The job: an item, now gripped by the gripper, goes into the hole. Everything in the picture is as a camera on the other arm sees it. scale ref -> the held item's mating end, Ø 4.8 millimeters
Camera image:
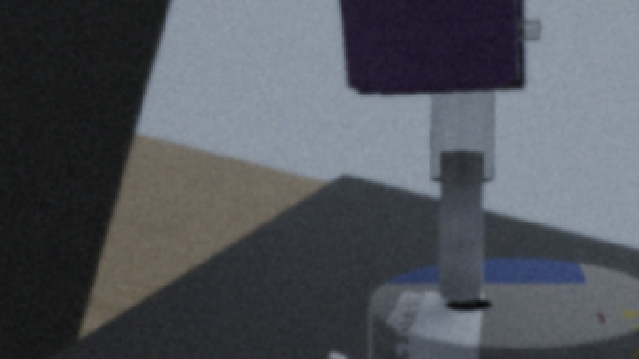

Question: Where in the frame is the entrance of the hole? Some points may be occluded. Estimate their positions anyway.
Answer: [468, 304]
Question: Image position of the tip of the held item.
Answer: [460, 294]
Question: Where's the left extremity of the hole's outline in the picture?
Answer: [444, 304]
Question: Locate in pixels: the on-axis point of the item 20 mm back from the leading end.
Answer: [462, 108]
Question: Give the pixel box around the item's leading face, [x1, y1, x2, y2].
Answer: [438, 288, 482, 301]
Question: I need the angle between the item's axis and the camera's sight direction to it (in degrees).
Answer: 73°
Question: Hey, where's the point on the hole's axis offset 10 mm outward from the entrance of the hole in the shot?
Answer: [467, 209]
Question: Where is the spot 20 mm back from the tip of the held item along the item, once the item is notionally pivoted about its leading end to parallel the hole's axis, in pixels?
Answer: [458, 108]
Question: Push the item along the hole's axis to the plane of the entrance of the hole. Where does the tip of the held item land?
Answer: [460, 302]
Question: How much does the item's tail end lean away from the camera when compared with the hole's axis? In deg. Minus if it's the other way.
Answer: -1
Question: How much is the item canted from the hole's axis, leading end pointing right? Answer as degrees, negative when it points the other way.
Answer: -1
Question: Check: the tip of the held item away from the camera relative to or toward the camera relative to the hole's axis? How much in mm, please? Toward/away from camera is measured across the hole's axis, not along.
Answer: away, 0.6 mm
